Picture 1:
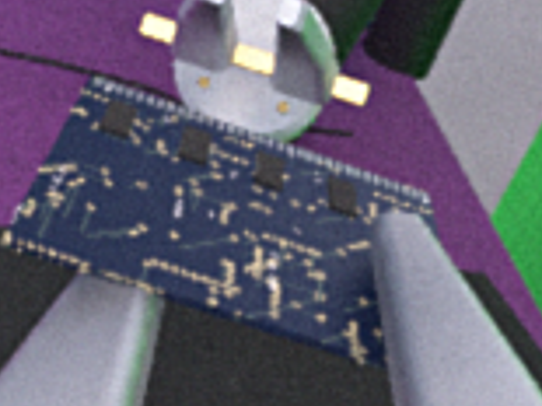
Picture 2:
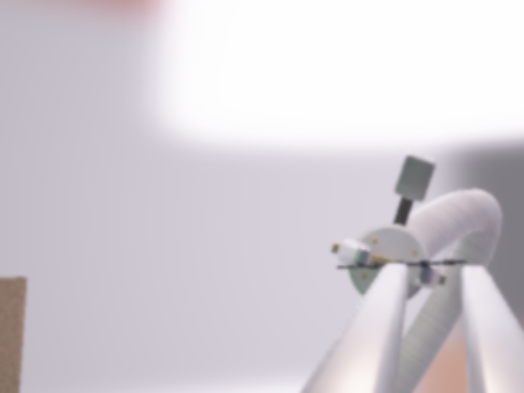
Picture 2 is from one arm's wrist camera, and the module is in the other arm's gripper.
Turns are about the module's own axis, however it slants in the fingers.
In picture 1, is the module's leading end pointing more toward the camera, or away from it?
away
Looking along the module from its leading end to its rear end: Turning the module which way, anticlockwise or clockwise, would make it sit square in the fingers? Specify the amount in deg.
clockwise, 19°
